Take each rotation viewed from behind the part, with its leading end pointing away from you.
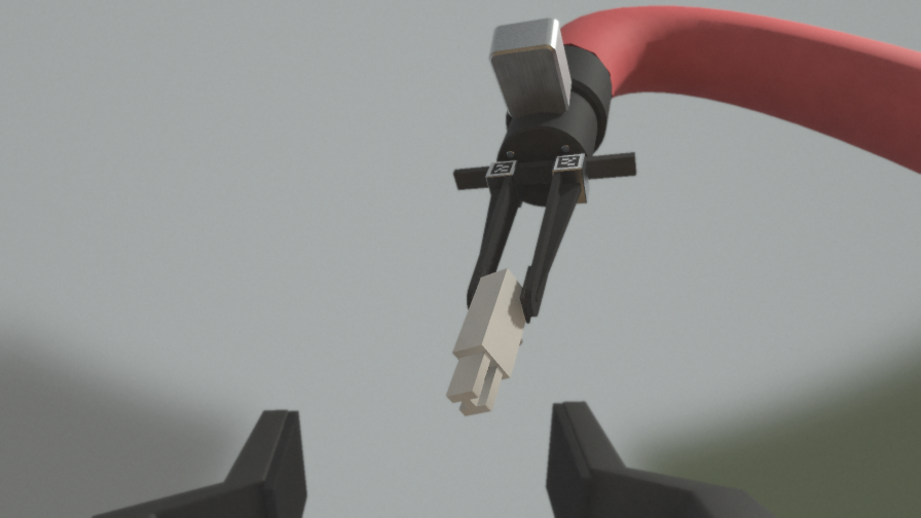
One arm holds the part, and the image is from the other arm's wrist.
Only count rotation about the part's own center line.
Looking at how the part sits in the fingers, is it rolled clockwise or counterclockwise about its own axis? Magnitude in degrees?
clockwise, 21.5°

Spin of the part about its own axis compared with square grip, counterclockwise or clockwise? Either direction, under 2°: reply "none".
clockwise
